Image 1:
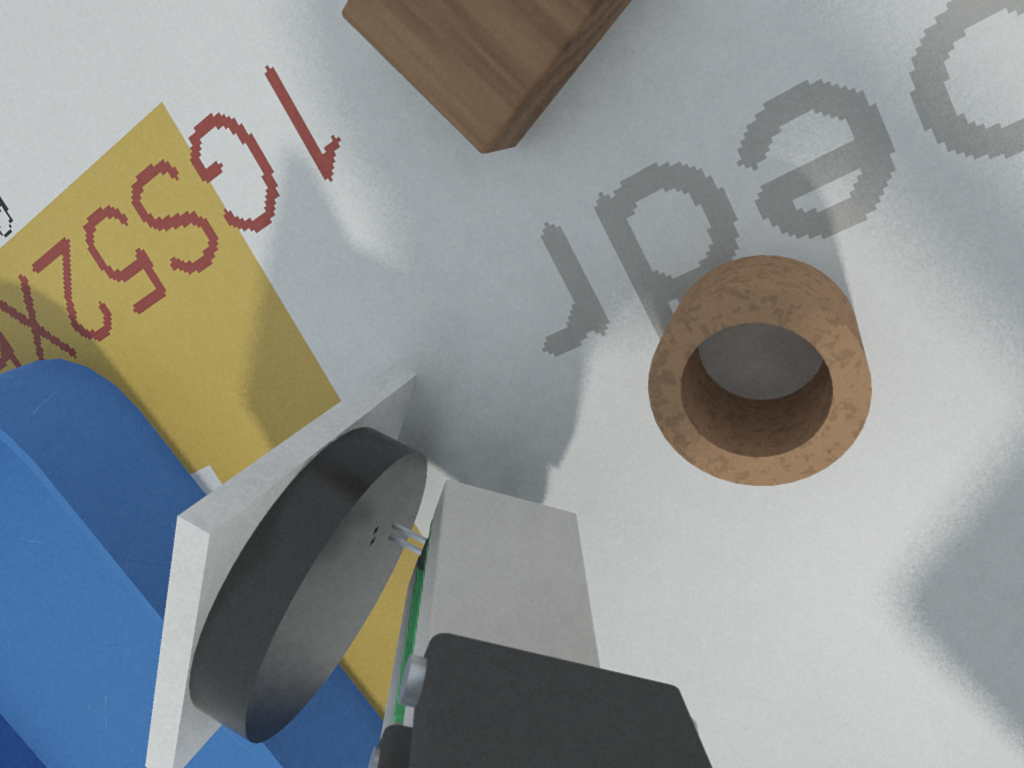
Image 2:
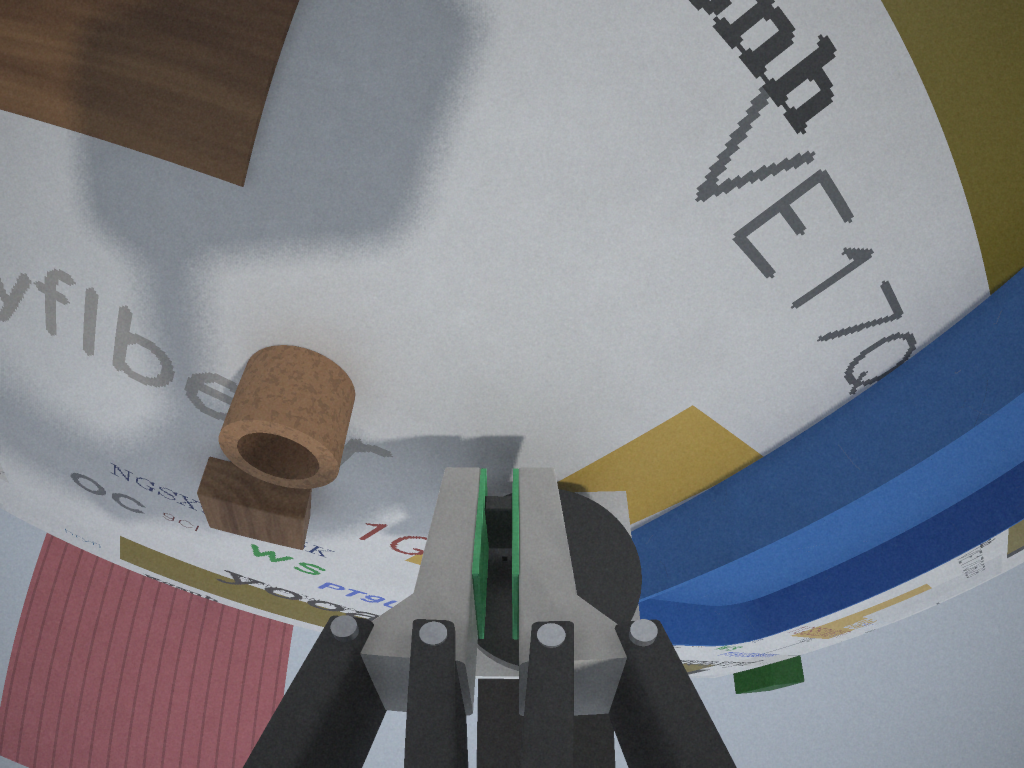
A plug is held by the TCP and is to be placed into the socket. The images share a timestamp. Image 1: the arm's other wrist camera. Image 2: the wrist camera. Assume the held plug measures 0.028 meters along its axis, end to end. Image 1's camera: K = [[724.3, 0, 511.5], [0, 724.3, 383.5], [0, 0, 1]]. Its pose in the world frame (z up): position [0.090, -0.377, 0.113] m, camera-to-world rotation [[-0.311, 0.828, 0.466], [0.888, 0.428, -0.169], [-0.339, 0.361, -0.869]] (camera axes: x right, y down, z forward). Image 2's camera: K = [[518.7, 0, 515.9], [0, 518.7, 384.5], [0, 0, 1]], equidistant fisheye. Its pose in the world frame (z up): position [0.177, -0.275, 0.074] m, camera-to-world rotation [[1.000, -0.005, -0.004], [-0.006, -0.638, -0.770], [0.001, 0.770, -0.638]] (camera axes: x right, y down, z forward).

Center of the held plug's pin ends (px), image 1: (391, 530)
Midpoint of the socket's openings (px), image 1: (374, 536)
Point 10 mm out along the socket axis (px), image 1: (426, 564)
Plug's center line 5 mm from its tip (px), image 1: (417, 543)
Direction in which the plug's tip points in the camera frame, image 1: [-0.90, -0.42, 0.13]
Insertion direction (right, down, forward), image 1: [-0.89, -0.43, 0.17]
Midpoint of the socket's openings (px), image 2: (509, 558)
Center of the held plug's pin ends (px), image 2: (501, 552)
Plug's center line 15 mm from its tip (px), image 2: (500, 527)
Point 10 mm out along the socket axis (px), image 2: (508, 544)
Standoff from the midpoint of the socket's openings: 0.002 m
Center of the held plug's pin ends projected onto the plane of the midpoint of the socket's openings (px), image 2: (502, 555)
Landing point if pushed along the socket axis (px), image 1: (379, 524)

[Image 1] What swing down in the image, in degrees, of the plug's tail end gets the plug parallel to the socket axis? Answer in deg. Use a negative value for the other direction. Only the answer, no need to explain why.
1

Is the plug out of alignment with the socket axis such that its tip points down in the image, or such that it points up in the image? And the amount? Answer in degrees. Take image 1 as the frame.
1° down

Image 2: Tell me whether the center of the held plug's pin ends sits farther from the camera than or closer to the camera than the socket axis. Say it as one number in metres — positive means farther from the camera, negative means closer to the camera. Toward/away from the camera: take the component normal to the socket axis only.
0.001

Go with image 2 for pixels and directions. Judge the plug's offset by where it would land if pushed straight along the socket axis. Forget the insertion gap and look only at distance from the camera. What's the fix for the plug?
Move it toward the camera.
